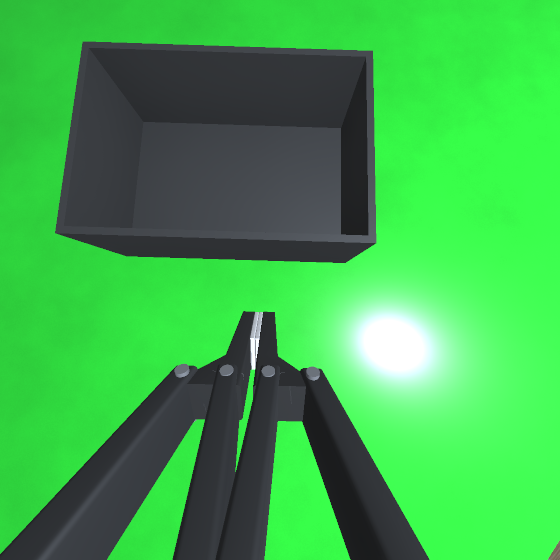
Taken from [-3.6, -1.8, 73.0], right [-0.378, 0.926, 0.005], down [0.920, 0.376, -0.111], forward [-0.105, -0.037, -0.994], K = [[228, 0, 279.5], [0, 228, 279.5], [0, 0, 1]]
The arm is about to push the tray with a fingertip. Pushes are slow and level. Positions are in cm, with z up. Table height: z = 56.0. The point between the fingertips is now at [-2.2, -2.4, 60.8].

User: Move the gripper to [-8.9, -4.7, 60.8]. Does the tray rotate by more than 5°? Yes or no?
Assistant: Yes

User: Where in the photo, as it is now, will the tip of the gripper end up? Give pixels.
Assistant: [267, 198]

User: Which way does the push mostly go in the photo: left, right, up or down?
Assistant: up
